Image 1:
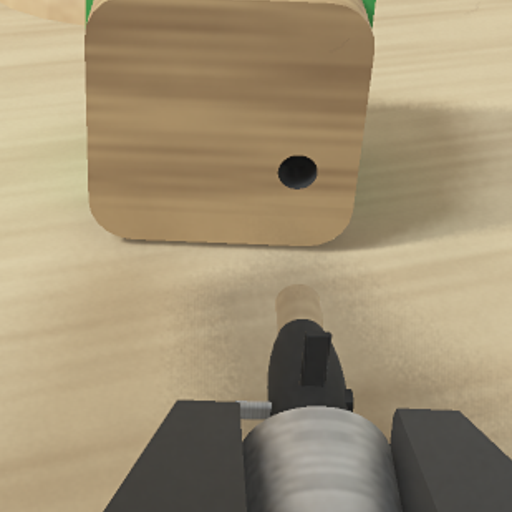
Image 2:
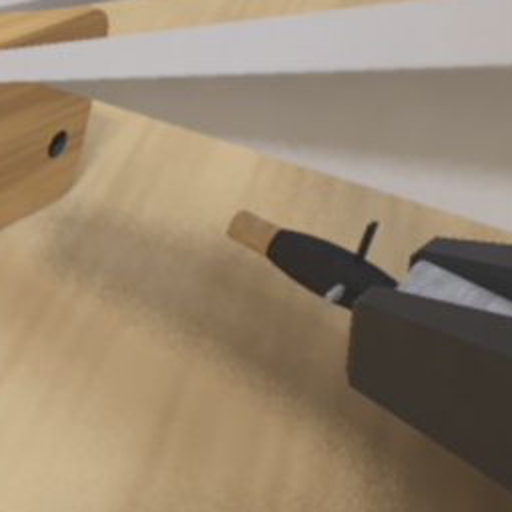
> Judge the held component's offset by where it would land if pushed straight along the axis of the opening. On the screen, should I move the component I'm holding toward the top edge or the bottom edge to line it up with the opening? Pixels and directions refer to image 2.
bottom
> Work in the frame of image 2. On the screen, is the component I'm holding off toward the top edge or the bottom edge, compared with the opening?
top
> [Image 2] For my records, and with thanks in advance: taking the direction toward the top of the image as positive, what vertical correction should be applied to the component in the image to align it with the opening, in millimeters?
-2 mm
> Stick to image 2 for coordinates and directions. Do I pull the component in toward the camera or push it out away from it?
Push it out away from the camera, 4 mm.
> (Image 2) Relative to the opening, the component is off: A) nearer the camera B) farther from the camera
A
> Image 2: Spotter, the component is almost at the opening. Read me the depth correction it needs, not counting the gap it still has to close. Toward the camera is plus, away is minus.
-4 mm
